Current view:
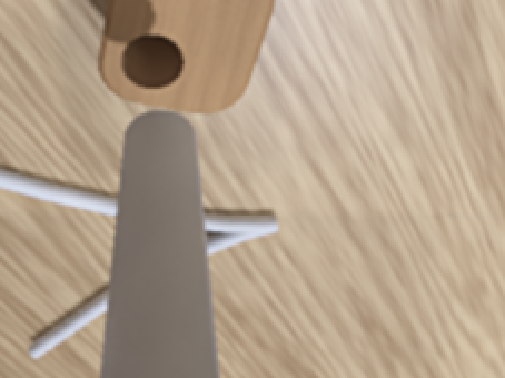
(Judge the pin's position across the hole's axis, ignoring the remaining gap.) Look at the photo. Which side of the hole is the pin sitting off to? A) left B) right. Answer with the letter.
B
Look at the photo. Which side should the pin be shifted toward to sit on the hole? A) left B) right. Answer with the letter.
A
